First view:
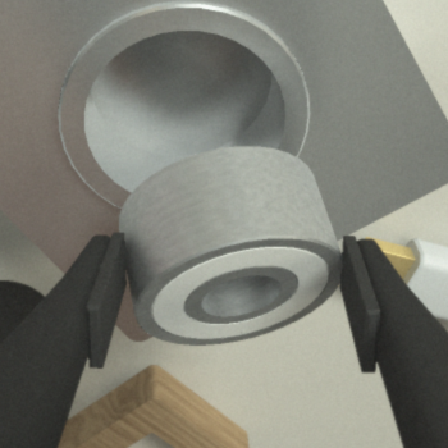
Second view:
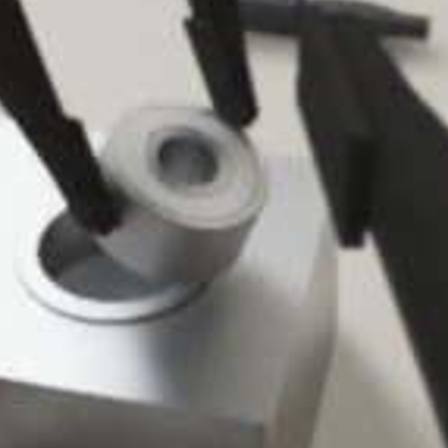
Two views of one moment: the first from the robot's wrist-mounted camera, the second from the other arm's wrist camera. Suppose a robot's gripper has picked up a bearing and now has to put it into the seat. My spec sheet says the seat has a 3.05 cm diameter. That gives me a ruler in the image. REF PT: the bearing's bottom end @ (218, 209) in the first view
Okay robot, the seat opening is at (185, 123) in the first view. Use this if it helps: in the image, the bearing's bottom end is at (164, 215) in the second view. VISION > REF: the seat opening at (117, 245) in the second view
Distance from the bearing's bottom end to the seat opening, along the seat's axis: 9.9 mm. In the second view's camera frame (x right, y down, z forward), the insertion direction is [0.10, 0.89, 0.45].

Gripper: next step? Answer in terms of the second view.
Tilt the bearing's back end 19° left and 11° farther from the camera, pivoting on its leading end. Shift the bearing 9 mm left and 4 mm farther from the camera. Then push it straight in.
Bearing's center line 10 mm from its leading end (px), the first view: (233, 267)
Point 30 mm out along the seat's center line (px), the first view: (198, 248)
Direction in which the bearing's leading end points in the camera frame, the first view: [-0.22, -0.79, 0.58]
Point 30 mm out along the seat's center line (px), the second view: (103, 112)
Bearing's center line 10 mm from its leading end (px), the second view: (180, 178)
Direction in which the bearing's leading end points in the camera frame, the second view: [-0.23, 0.77, 0.59]
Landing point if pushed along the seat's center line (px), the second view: (167, 258)
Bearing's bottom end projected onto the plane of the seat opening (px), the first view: (213, 172)
